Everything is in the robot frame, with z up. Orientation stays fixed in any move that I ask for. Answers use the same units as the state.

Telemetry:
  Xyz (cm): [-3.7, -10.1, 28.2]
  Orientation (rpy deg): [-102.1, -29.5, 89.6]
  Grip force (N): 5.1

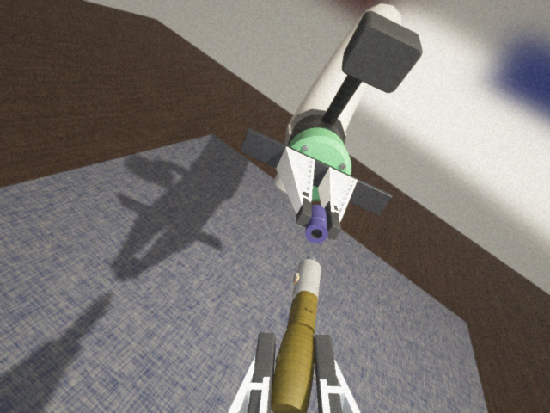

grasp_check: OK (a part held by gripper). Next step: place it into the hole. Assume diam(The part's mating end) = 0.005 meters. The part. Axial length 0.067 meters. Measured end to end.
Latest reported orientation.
[-102.1, -29.5, 89.6]
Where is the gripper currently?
[-3.7, -10.1, 28.2]
